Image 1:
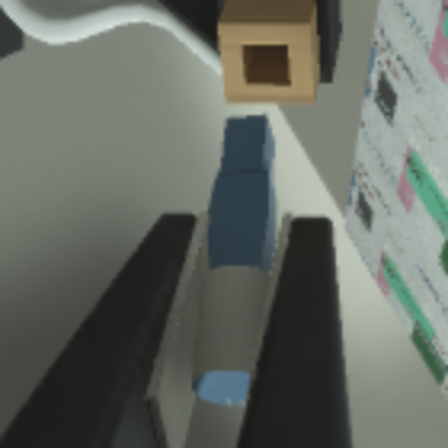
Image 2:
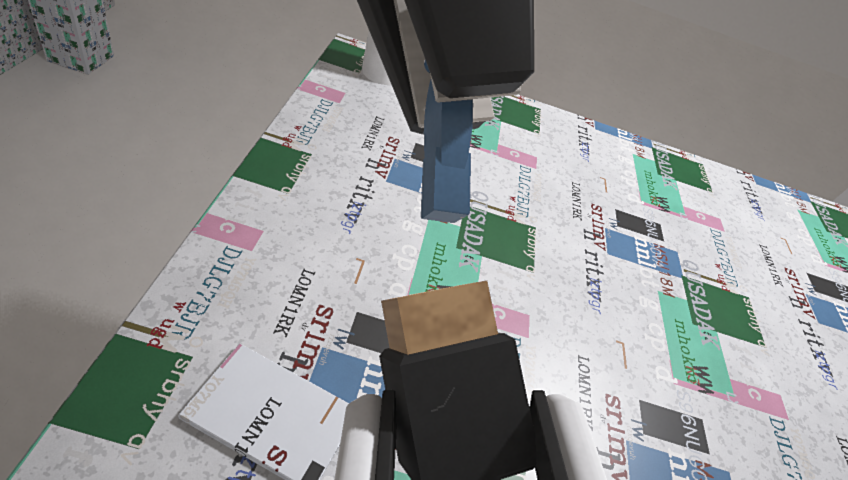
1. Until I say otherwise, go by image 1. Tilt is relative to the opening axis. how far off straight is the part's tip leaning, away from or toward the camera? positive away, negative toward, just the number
-13°
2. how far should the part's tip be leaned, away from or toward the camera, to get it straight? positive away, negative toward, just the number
+13°
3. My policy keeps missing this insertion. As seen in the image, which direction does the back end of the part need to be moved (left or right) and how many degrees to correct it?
Left, 8 degrees
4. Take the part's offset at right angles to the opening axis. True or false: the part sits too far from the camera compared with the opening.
True
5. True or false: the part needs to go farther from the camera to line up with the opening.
False
